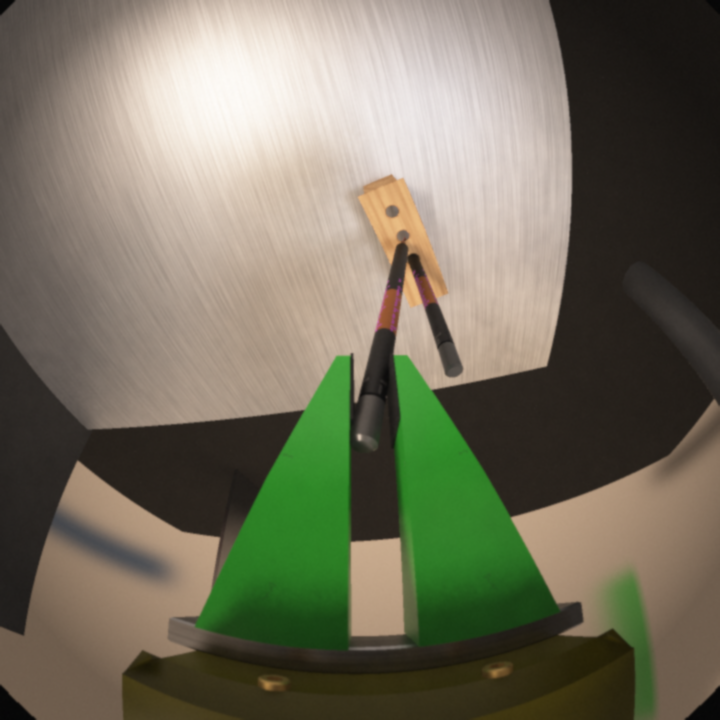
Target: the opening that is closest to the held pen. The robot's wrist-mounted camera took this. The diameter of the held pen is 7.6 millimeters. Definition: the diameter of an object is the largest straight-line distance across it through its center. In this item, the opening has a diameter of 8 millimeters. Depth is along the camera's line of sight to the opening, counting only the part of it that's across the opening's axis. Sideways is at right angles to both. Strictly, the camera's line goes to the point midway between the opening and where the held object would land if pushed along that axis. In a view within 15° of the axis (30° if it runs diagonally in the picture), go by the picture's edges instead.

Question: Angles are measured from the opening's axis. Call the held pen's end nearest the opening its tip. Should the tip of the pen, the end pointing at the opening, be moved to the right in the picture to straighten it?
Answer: No
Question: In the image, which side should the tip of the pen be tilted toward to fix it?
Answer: Left
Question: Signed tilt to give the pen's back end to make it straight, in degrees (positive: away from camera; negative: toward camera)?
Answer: +5.4°
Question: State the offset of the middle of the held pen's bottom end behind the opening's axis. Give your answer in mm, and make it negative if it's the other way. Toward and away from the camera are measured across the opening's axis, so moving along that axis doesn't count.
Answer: +2.0
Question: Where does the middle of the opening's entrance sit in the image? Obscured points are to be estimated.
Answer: (403, 236)
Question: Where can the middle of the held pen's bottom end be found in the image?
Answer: (403, 240)
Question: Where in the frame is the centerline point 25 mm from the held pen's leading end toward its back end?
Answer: (401, 254)
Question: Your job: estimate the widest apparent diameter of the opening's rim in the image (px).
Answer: 13
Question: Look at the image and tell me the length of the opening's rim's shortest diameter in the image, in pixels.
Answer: 12
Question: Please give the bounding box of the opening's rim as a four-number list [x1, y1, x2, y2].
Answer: [397, 230, 409, 242]
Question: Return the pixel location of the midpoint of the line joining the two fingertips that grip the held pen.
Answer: (371, 372)
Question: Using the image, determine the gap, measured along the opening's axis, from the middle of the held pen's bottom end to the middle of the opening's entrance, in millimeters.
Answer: 1.1
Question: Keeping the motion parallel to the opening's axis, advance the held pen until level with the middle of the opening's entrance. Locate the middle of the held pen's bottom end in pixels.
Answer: (403, 239)
